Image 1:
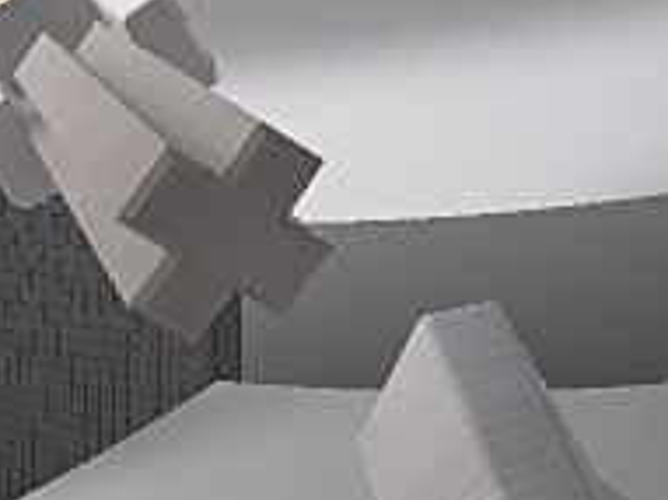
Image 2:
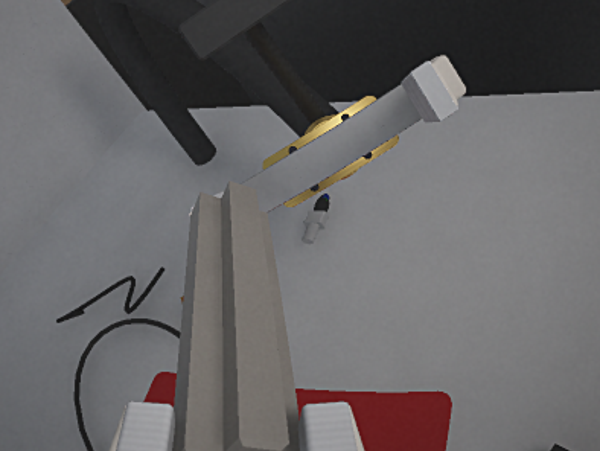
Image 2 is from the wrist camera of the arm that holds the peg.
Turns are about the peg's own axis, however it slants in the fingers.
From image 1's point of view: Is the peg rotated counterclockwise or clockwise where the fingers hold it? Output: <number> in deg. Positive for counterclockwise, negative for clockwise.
22
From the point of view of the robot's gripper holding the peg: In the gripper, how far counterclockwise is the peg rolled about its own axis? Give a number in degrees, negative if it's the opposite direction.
-22
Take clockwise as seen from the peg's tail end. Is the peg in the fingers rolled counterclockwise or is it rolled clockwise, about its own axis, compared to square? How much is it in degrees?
22° clockwise
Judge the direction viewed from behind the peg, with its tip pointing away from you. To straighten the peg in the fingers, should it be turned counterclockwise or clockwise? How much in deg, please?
22° counterclockwise
